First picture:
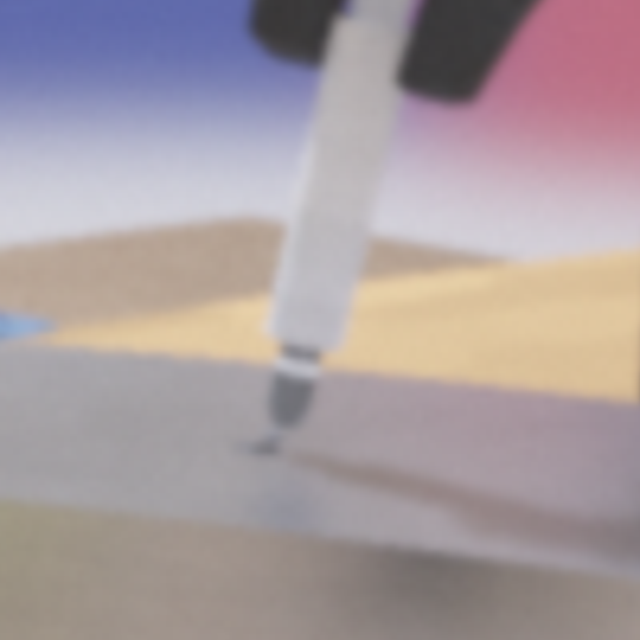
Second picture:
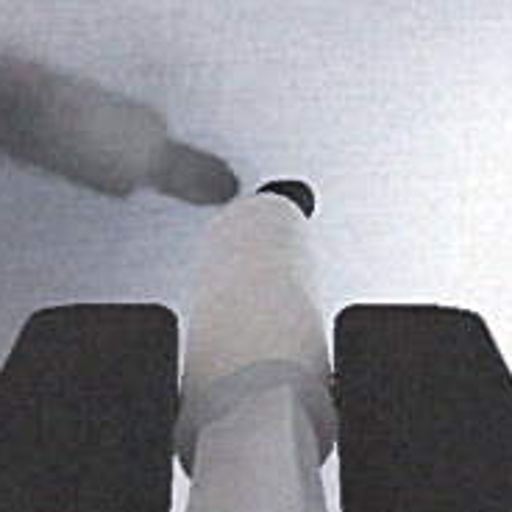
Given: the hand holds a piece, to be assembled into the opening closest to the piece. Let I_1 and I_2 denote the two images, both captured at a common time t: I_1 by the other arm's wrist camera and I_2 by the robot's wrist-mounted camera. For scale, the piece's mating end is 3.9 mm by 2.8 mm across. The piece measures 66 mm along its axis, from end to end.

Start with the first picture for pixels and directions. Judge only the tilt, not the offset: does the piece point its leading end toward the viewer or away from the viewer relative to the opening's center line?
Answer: Away
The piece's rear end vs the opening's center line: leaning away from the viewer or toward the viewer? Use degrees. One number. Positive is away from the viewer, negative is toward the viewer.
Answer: -4
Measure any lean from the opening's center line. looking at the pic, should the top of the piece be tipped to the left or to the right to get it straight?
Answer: left
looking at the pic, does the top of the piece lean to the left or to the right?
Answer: right
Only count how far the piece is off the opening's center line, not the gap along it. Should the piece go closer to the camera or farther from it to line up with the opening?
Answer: Farther
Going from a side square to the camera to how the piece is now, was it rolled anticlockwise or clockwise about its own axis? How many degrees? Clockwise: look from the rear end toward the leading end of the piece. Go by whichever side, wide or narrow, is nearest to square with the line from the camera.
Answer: Hard to tell from this view: somewhere between 25° clockwise and 43° anticlockwise. A closer look or another angle would help.
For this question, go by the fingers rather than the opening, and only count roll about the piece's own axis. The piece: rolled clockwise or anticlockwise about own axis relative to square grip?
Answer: Anticlockwise
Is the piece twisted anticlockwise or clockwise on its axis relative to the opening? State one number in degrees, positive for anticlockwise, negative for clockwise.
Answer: 30
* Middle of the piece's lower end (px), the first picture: [283, 426]
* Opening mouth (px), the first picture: [257, 448]
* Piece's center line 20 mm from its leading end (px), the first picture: [333, 214]
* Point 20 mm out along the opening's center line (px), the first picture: [260, 229]
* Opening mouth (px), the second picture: [284, 203]
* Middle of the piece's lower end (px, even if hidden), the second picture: [255, 209]
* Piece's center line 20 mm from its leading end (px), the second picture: [255, 303]
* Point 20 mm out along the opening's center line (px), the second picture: [368, 291]
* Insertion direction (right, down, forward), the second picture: [-0.21, -0.12, 0.97]
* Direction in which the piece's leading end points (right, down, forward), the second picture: [0.00, -0.11, 0.99]
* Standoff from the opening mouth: 2.4 mm
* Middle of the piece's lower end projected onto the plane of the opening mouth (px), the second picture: [248, 201]
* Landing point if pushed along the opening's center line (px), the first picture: [283, 452]
